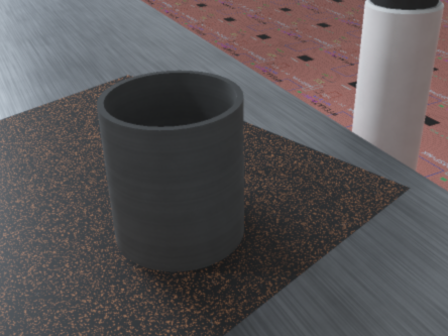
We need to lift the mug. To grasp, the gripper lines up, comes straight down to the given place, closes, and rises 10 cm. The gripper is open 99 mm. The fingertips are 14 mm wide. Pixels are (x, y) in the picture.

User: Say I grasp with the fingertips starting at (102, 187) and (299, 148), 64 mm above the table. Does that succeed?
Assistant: No
